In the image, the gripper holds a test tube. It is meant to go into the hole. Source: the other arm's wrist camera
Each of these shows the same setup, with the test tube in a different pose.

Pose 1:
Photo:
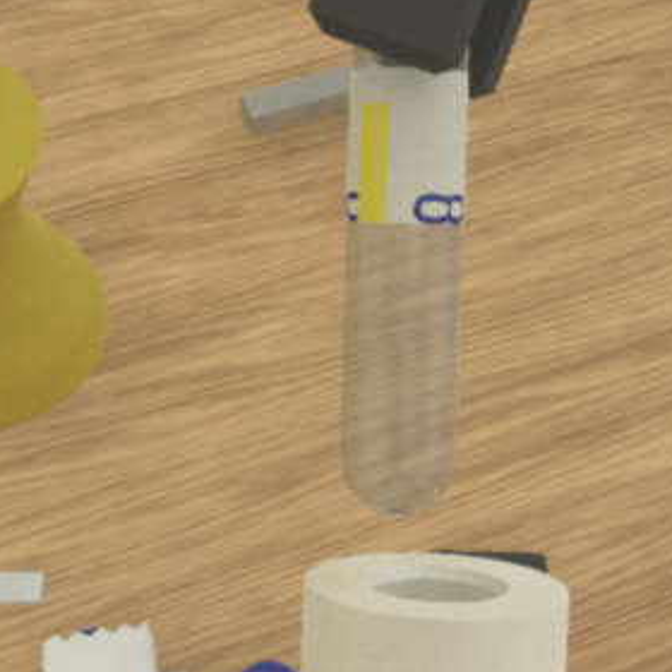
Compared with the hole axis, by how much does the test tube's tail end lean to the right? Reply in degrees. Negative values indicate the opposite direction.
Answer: -1

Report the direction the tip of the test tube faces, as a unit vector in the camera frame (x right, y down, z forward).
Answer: [-0.03, 1.00, 0.08]

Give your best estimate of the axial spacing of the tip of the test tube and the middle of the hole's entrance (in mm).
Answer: 8.0 mm

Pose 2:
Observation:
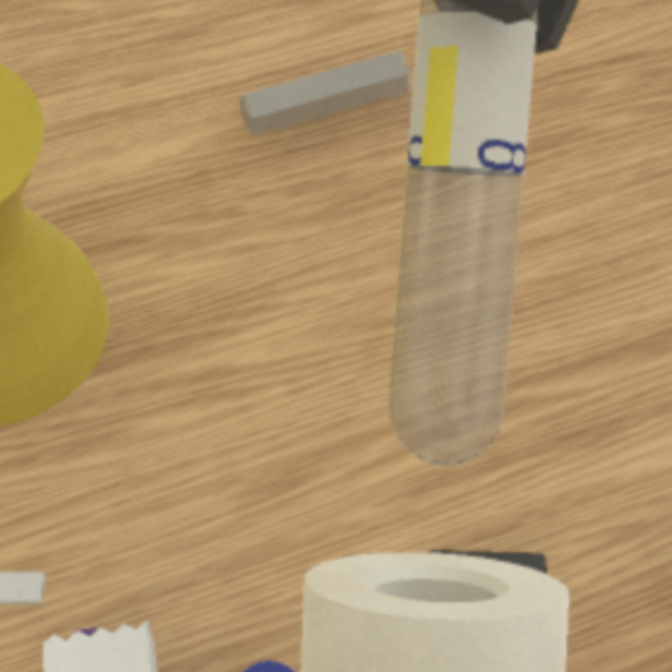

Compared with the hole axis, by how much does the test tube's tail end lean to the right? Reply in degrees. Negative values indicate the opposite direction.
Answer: 2

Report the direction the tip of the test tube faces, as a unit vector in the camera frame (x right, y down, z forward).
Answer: [-0.08, 1.00, 0.04]

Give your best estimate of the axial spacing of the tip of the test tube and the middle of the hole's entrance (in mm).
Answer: 14.2 mm
